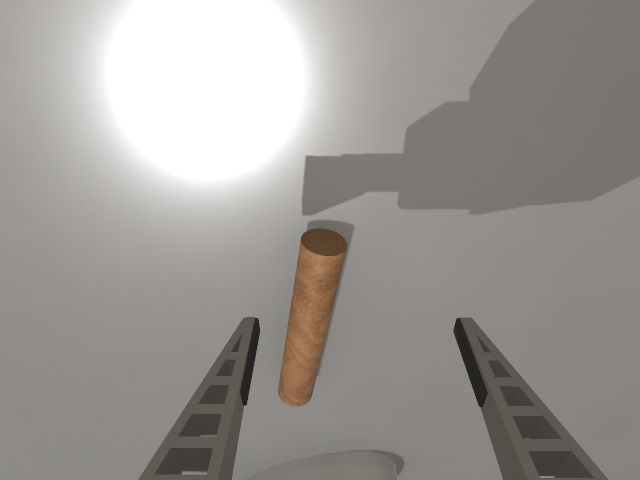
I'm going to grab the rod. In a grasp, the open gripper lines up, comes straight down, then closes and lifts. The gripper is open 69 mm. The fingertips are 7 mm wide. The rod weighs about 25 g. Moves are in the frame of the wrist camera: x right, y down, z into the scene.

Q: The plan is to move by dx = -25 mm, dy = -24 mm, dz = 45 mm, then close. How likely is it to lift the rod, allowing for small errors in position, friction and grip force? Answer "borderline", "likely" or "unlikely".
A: likely

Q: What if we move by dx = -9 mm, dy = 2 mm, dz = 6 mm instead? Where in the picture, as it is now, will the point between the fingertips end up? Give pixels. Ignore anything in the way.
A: (329, 326)

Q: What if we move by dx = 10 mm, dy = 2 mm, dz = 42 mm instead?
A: (370, 309)

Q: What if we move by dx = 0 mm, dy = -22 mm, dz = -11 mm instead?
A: (359, 263)

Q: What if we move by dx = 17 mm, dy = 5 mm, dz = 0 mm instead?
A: (405, 337)

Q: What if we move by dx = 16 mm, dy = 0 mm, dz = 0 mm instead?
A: (402, 324)

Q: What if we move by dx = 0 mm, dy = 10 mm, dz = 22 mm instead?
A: (351, 336)
